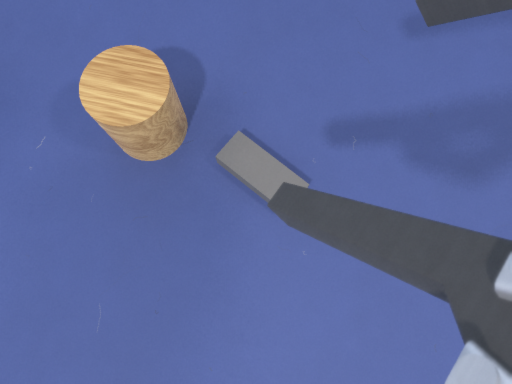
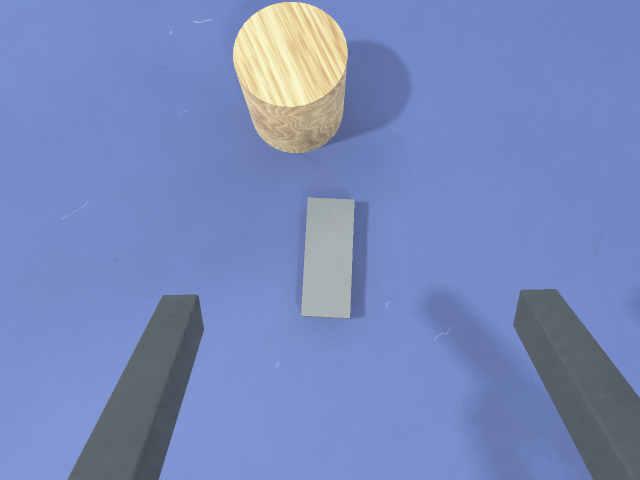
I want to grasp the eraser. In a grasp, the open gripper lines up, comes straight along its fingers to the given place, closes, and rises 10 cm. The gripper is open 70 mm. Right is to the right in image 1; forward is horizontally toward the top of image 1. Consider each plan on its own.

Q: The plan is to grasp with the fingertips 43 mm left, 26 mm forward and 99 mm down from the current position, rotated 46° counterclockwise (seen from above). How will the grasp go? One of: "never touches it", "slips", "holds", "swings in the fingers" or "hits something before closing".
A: never touches it

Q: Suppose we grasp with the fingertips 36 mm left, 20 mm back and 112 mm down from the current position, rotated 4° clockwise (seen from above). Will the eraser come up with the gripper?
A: No

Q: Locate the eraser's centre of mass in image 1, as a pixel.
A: [261, 173]

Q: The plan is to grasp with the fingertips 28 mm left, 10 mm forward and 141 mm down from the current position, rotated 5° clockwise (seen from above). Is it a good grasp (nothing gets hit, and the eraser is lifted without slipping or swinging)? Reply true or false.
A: false

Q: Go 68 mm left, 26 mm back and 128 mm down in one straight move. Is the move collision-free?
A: No

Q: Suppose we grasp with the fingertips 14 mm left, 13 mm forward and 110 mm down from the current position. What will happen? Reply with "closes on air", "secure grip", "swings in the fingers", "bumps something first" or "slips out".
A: secure grip

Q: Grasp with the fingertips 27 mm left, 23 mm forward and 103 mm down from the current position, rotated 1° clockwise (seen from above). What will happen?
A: The fingers miss it, and close on air.

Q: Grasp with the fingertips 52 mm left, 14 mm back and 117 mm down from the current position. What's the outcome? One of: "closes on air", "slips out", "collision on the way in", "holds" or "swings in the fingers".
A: collision on the way in

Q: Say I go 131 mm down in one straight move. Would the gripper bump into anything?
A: Yes
